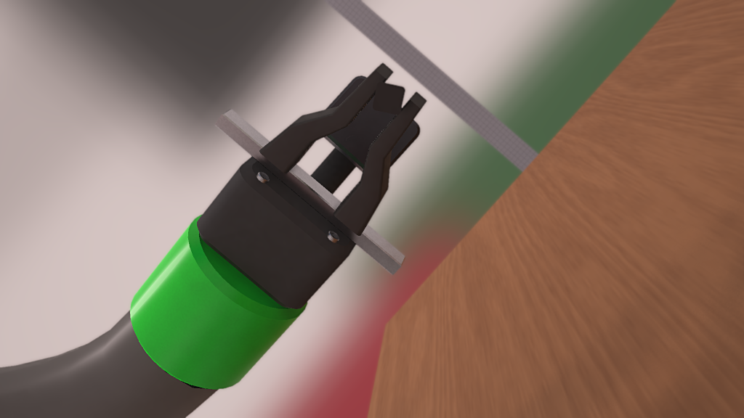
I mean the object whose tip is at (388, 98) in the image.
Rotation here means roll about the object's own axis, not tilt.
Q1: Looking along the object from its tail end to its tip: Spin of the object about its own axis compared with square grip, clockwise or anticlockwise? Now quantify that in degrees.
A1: clockwise, 28 degrees

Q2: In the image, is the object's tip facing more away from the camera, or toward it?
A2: toward

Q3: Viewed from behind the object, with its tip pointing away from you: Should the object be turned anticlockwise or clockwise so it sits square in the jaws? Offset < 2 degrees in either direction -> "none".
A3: anticlockwise
